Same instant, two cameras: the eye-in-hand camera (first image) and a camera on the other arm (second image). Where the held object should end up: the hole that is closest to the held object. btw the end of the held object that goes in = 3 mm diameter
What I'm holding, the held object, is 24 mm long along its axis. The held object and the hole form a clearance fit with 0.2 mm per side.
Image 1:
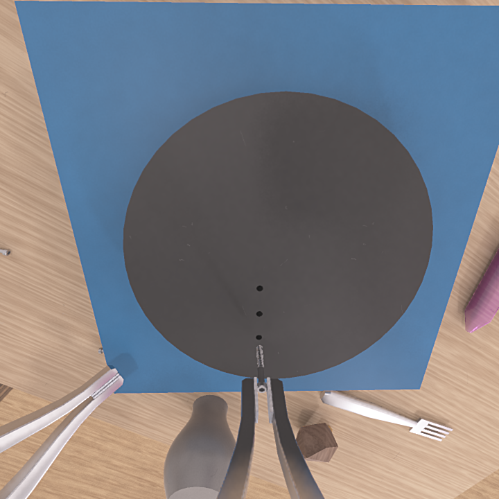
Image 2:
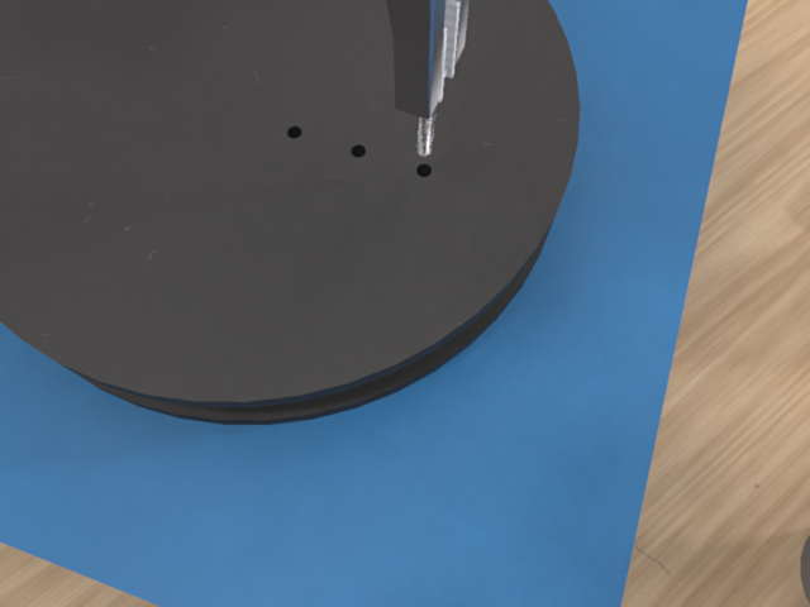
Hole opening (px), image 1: (258, 337)
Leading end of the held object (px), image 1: (259, 347)
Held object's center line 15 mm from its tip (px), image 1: (260, 371)
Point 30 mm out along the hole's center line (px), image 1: (262, 384)
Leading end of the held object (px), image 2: (424, 150)
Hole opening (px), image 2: (424, 170)
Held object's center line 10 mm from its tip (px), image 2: (427, 120)
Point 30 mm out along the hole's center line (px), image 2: (427, 74)
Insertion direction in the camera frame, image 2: [0.00, 0.39, 0.92]
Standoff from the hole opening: 7.5 mm
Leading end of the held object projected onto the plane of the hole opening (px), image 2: (423, 170)
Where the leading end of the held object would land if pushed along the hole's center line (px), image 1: (258, 337)
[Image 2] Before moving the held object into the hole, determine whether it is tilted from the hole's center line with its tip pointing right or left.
Left
